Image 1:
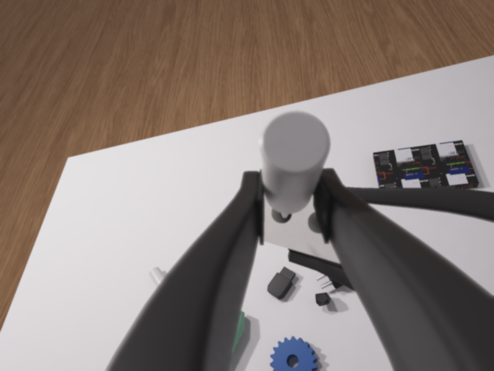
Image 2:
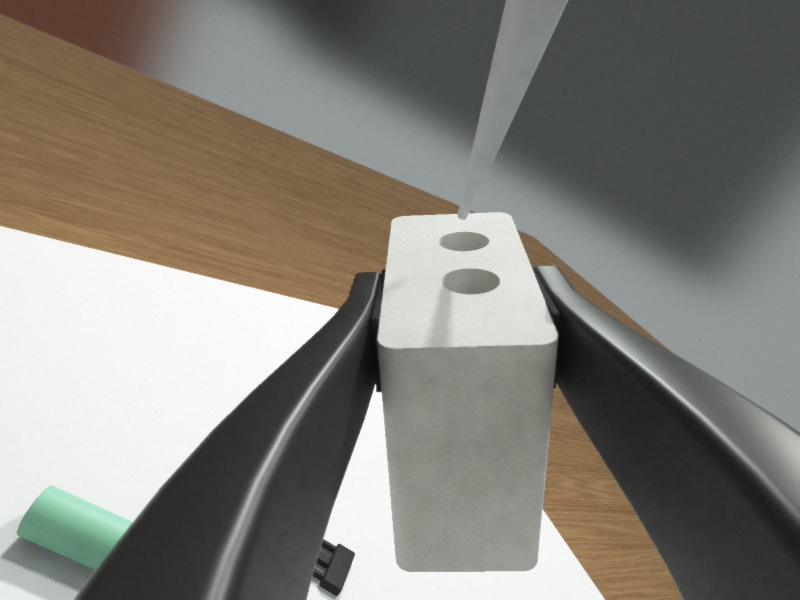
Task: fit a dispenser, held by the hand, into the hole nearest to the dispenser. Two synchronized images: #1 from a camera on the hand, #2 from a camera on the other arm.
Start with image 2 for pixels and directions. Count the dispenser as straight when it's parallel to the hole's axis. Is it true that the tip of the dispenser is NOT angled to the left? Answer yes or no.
no
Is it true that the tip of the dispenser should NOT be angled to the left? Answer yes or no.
yes
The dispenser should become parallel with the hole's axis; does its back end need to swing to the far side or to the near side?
Far side
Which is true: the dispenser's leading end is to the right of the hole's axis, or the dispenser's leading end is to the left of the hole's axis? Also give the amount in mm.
0.4 mm left
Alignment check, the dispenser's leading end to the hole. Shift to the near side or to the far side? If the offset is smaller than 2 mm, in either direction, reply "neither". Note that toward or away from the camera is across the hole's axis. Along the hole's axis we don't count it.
Far side
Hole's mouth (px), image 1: (281, 212)
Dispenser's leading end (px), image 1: (284, 216)
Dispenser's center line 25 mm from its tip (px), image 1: (286, 205)
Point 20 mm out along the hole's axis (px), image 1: (269, 212)
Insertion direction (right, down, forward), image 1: [0.38, 0.07, 0.92]
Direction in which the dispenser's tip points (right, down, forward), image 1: [0.08, 0.27, 0.96]
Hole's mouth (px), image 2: (463, 241)
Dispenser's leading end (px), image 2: (461, 216)
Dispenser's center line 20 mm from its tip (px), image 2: (489, 135)
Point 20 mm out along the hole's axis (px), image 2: (463, 156)
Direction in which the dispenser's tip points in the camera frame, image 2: [-0.21, 0.71, 0.67]
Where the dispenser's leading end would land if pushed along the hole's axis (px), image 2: (462, 248)
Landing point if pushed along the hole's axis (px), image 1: (288, 215)
